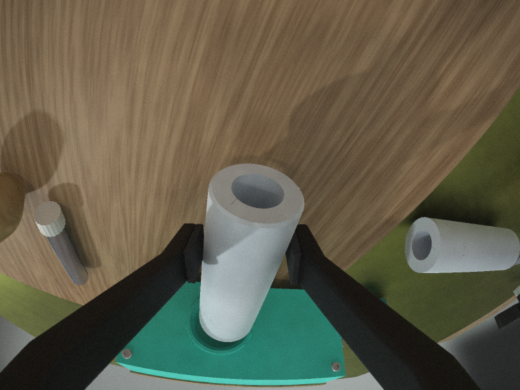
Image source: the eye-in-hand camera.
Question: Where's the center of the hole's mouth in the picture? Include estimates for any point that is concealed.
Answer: (220, 321)

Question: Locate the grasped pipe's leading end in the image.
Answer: (226, 317)

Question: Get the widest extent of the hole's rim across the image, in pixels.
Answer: 53 px

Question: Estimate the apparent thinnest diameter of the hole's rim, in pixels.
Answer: 48 px

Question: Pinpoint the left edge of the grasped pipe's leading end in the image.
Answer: (199, 312)

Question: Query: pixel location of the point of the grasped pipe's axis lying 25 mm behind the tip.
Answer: (232, 292)

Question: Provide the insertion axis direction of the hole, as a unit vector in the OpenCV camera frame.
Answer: [-0.15, 0.69, 0.71]

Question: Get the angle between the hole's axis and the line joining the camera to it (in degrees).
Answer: 17°

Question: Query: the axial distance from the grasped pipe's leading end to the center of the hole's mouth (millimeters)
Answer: 9 mm

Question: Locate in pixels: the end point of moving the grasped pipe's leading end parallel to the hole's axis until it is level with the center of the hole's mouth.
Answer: (225, 322)

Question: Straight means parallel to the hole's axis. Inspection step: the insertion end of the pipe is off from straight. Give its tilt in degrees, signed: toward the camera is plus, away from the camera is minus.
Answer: 6°

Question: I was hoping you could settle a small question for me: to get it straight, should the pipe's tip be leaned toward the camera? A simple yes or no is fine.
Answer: No

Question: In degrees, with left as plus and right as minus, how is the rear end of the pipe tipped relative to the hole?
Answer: -2°

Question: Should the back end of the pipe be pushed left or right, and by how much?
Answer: Left, 2°
